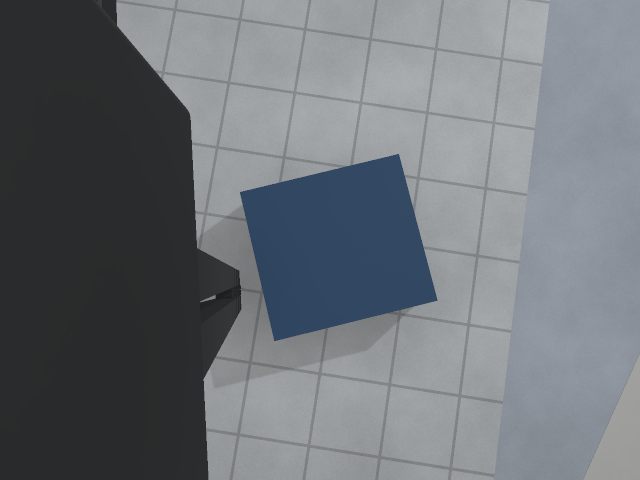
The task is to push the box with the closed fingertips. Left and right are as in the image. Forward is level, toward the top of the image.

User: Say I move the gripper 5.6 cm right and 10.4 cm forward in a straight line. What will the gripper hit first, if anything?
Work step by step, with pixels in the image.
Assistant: Path of the gripper's tip: (233, 290) to (345, 84)
Height above the table: 1.0 cm to 1.0 cm
After 1.5 cm, a finger hits the box at (251, 241).
Answer: The box
